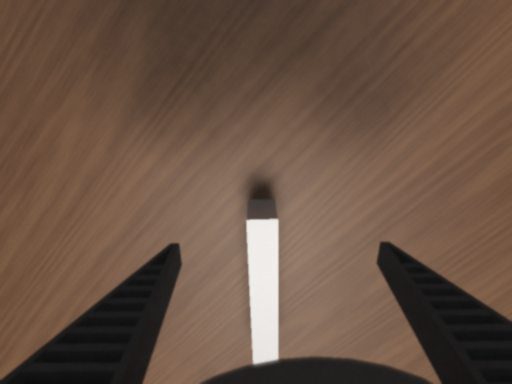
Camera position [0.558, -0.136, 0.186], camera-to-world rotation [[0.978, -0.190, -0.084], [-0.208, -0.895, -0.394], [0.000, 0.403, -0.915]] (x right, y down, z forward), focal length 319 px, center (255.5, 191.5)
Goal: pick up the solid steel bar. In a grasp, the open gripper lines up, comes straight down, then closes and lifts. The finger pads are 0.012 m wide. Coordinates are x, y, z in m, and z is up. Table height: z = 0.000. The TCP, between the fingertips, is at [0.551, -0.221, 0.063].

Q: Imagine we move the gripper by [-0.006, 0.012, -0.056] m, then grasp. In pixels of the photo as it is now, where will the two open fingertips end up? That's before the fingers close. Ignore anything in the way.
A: [184, 185] and [334, 184]

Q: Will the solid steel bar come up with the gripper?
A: No.

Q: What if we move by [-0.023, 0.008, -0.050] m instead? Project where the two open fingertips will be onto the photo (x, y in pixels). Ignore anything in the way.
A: [158, 201] and [309, 200]

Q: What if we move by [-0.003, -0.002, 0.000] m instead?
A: [176, 258] and [372, 256]
